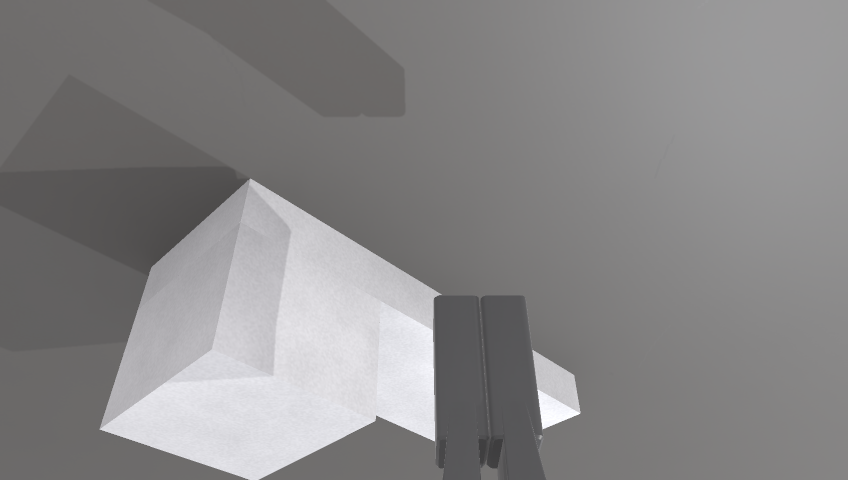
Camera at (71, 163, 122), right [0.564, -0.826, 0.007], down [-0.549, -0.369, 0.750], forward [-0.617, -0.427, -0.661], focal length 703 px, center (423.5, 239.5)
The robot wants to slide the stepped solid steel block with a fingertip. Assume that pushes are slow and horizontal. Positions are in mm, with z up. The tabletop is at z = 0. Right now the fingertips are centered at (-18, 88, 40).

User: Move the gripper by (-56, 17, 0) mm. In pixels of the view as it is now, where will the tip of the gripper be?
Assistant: (281, 403)

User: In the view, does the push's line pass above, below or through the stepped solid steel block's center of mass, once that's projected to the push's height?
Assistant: Above it

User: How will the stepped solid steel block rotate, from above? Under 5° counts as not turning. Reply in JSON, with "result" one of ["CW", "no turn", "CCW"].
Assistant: {"result": "CCW"}

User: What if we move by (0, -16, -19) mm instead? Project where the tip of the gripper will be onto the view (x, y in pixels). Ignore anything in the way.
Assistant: (528, 268)

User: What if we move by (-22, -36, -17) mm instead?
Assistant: (531, 343)
